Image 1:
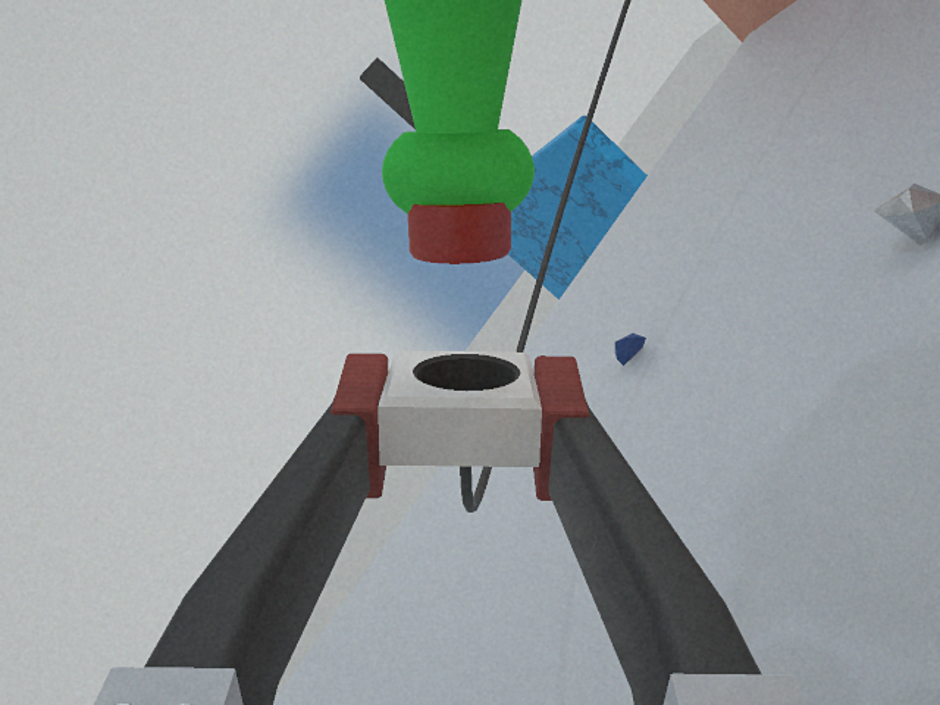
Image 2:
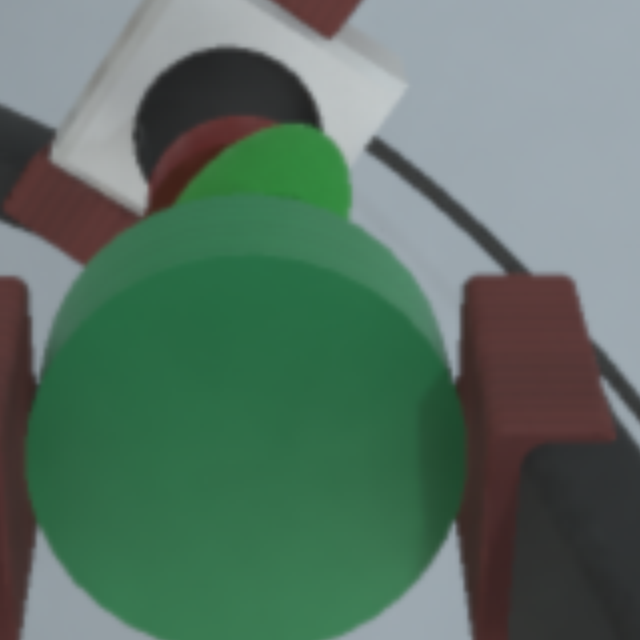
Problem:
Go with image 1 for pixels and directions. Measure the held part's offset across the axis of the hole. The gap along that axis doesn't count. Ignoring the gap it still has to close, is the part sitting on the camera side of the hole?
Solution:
No

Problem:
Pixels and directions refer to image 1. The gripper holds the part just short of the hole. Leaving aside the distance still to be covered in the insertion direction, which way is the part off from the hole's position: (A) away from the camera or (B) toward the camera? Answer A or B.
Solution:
A

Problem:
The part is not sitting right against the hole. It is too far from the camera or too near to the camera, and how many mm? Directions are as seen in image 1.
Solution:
Too far from the camera, by 1 mm.

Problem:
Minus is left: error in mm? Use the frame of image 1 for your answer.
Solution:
-2 mm

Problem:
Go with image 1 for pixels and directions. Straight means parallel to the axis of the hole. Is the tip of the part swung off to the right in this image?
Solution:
Yes.

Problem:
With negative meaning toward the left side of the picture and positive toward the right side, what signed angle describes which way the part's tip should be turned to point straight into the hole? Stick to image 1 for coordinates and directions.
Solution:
-2°
